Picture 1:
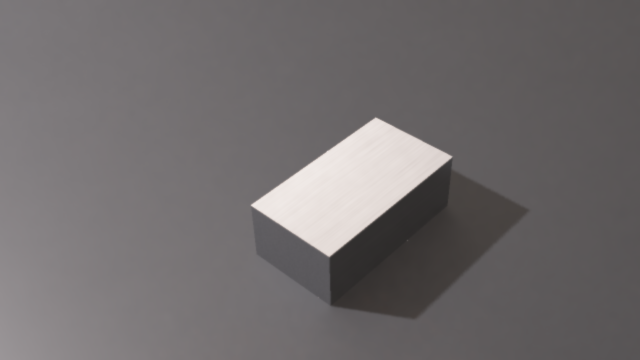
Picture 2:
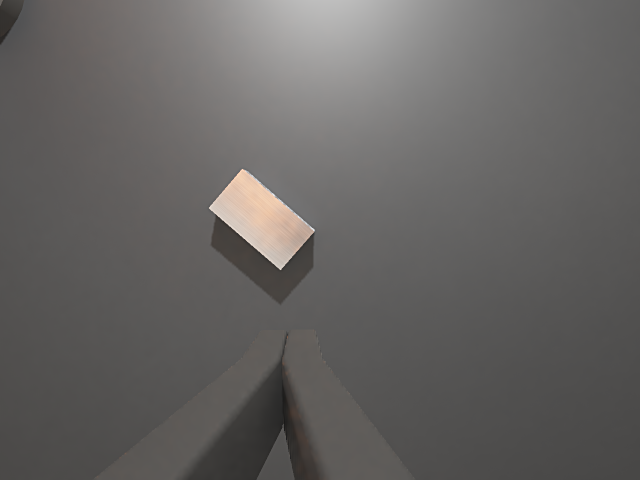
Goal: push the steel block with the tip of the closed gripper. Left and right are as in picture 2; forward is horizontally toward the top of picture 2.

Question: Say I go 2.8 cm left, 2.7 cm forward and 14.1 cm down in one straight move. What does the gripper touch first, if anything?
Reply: Nothing
